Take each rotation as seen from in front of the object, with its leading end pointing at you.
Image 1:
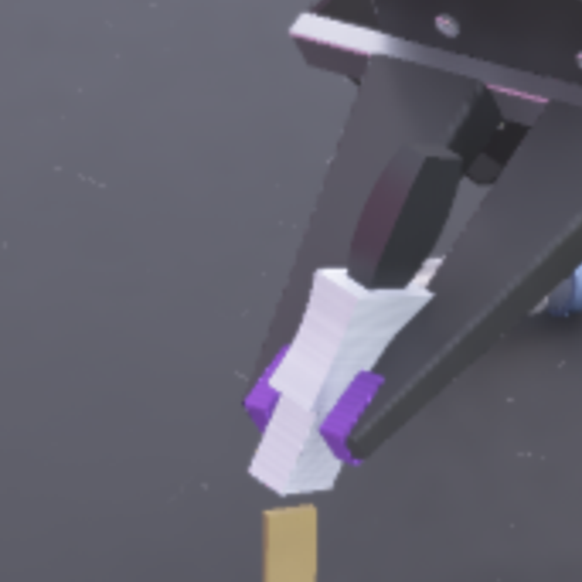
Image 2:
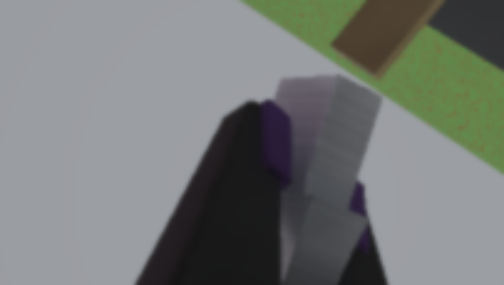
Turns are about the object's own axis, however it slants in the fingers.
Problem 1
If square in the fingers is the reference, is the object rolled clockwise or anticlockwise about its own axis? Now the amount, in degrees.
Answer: 2.6° clockwise

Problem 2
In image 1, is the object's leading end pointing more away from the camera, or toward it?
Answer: away
